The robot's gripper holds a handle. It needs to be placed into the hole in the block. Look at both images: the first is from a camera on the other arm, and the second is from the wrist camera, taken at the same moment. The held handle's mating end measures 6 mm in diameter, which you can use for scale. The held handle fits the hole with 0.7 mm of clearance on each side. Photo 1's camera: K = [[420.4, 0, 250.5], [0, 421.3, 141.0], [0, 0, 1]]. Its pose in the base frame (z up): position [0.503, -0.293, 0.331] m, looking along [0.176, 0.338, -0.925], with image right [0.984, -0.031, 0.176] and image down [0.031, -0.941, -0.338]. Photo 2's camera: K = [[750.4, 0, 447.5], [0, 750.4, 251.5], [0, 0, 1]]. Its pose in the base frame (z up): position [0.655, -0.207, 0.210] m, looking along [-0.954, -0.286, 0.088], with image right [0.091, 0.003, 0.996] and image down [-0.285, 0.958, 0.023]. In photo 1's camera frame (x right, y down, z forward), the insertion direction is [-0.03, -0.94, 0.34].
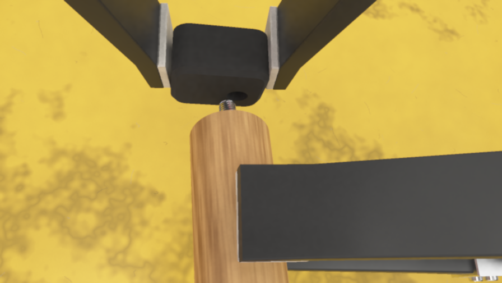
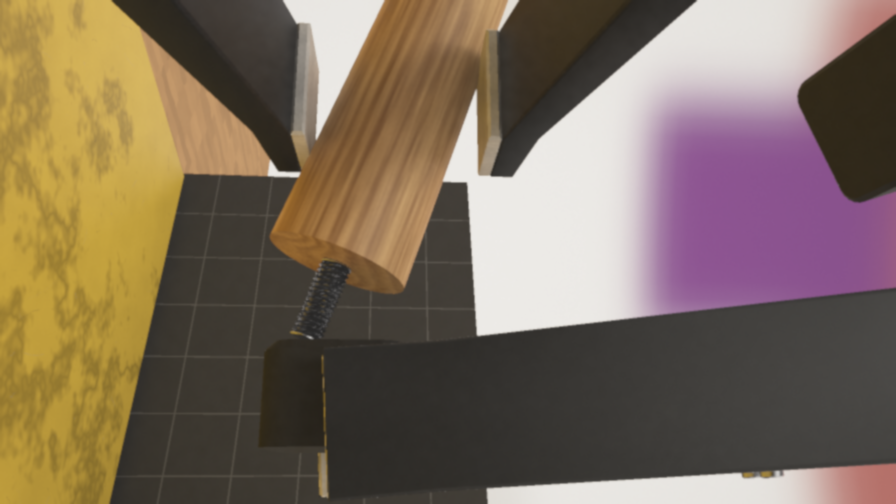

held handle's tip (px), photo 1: [227, 105]
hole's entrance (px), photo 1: [237, 96]
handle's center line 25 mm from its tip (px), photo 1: [231, 162]
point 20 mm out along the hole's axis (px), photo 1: [238, 151]
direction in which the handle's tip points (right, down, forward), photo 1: [-0.09, -0.77, 0.63]
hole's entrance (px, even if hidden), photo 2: [325, 346]
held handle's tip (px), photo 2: [305, 339]
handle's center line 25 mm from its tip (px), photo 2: [357, 215]
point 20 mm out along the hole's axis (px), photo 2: [330, 237]
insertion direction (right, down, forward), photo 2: [0.00, 0.96, -0.29]
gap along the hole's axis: 1.8 mm
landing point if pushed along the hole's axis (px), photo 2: [304, 349]
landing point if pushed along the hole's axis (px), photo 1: [227, 100]
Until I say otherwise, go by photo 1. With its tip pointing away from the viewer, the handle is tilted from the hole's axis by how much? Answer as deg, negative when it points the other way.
20
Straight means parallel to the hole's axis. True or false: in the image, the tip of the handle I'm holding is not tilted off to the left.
False
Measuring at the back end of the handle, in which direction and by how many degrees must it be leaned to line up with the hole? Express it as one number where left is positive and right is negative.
+3°
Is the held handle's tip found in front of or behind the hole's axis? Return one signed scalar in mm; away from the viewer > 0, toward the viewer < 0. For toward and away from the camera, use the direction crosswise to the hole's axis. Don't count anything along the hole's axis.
3.4
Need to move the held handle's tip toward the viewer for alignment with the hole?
yes
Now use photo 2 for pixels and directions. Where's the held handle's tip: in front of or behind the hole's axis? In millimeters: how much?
3.3 mm behind
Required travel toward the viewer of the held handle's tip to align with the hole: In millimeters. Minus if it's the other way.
3.3
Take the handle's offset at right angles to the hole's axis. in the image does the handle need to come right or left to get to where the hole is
right
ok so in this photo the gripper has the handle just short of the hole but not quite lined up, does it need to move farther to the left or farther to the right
farther to the right
